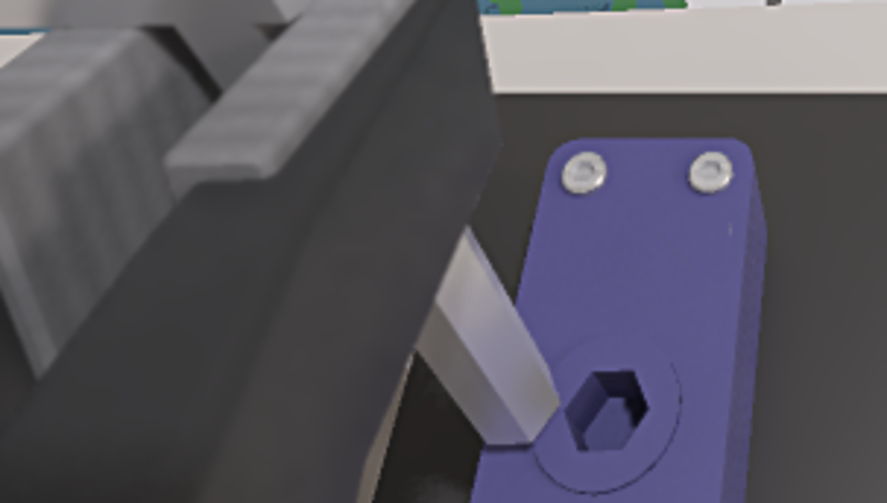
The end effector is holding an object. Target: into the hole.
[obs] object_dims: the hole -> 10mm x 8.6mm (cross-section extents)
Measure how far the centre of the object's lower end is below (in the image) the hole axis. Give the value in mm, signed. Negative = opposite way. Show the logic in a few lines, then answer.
Lower end at x=519, y=406, hole at x=606, y=410
Gap along the axis ≈ 2.3 mm
Pushed straight in, it lands at x=524, y=412
Its miss has a component of 3.3 px toward the bottom of the picture
Scale that way ≈ 9.55 px/mm
Offset = 3.3 / 9.55 = 0.3 mm
Answer: 0.3
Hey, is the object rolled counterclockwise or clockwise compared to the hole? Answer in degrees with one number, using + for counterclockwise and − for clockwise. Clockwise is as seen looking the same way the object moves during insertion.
1
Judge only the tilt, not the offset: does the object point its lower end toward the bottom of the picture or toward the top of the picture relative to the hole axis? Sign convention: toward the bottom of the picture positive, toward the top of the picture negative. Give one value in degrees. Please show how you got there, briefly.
Lower end at x=519, y=406
50 mm back along its center line: x=377, y=187
If it were straight, that would be at x=371, y=241
The difference has a component of 58.4 px toward the top of the picture
At about 12.48 px/mm, that's 58.4 / 12.48 = 4.7 mm
Its back end leans asin(4.7 / 50) = 5° that way, so its lower end points toward the bottom of the picture
Answer: 5
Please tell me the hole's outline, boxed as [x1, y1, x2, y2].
[565, 370, 647, 451]
